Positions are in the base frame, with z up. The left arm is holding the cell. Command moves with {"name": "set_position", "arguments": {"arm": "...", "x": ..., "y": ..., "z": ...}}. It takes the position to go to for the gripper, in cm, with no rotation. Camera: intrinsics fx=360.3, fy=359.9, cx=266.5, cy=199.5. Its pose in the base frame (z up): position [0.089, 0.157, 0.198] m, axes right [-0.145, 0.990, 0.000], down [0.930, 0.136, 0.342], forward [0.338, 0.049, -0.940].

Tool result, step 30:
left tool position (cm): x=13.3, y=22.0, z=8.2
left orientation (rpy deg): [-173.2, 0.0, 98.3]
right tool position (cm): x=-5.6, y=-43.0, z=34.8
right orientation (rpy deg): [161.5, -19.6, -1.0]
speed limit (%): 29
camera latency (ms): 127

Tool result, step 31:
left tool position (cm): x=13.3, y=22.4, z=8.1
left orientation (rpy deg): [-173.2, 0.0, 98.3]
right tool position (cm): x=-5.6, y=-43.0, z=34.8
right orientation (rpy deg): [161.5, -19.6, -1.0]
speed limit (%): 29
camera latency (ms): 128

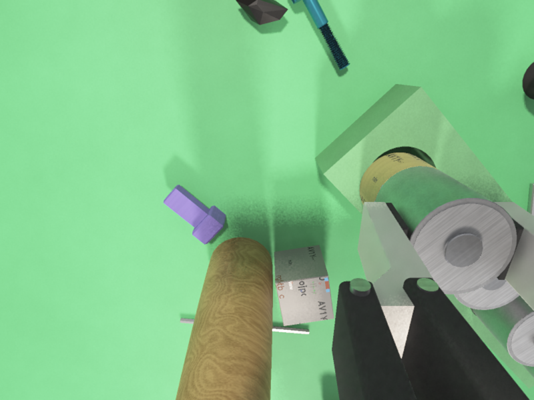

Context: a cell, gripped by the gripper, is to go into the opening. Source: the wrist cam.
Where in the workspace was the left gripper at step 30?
x=13.3, y=22.0, z=8.2

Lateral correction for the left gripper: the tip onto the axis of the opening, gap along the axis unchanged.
{"name": "set_position", "arguments": {"arm": "left", "x": 13.0, "y": 22.7, "z": 8.1}}
